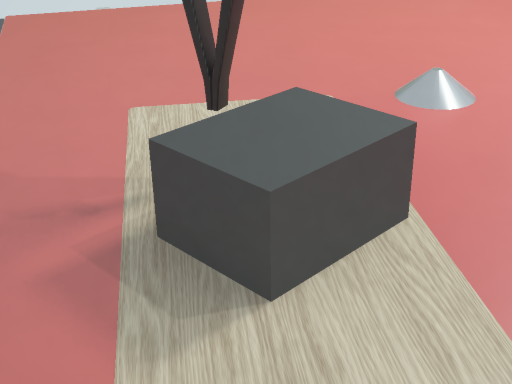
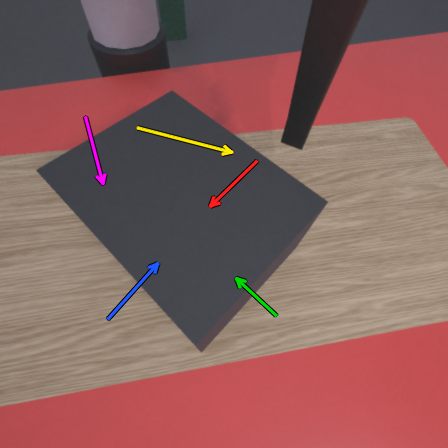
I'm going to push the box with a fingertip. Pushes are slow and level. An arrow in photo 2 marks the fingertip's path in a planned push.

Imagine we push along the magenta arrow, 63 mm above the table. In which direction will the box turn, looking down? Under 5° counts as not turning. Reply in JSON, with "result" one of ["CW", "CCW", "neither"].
{"result": "CCW"}
